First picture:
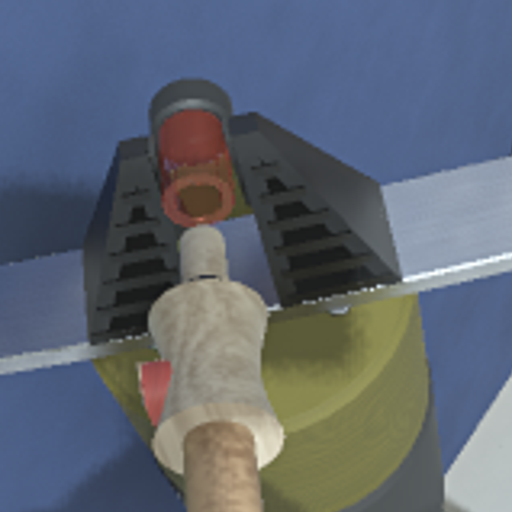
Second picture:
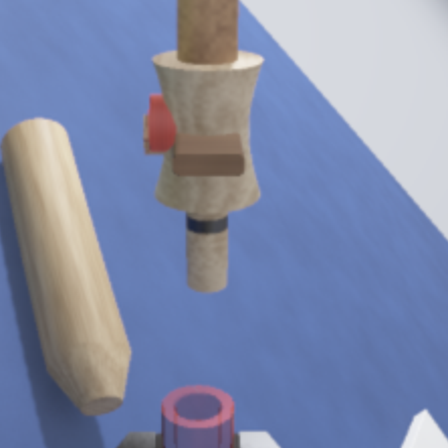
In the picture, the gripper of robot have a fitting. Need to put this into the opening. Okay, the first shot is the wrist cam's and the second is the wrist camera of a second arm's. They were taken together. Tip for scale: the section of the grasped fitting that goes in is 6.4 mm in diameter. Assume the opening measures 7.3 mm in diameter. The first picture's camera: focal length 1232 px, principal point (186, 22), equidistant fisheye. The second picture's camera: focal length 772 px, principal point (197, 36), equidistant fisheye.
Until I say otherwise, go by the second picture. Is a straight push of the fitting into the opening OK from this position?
Not yet. Move the fitting 0.001 m left and 0.008 m toward the camera. Then slide it straight in.
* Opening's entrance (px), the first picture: (198, 201)
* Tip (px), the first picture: (201, 241)
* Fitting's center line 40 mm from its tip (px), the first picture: (221, 471)
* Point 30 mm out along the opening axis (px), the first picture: (210, 345)
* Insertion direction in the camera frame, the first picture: [-0.05, -0.55, 0.83]
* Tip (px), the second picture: (206, 283)
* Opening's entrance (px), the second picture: (197, 406)
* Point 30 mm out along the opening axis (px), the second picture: (197, 233)
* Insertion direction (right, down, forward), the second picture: [0.00, 0.99, 0.17]
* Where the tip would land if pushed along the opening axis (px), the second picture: (206, 376)
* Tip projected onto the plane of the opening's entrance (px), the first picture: (194, 160)
